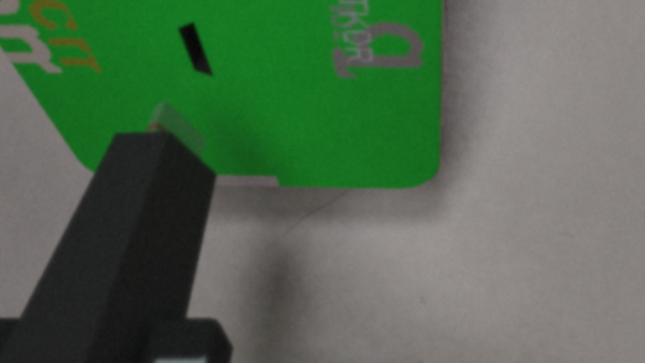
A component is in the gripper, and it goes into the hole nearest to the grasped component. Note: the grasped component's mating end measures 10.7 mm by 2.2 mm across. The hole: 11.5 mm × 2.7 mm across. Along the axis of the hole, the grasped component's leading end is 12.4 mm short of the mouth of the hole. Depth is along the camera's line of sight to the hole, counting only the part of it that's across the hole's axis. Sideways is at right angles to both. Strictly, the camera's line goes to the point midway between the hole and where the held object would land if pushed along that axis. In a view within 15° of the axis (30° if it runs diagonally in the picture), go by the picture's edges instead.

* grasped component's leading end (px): (180, 120)
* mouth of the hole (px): (195, 50)
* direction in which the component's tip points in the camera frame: [0.11, -0.85, 0.51]
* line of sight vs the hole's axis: 48 degrees
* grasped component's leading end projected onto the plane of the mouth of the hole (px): (202, 57)
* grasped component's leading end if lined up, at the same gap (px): (172, 112)
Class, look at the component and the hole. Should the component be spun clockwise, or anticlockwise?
clockwise
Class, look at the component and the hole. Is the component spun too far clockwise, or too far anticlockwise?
anticlockwise
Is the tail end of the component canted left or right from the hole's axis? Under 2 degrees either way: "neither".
neither
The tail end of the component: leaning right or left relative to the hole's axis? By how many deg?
0 degrees
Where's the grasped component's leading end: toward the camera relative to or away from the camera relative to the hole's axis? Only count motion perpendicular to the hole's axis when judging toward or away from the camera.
away
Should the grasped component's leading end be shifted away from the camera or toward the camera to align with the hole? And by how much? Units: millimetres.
1 mm toward
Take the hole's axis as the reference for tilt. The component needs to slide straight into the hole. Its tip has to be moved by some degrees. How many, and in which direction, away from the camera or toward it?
10 degrees, away from the camera.
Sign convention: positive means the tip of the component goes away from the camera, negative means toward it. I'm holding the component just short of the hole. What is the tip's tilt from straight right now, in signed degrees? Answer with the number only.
-10
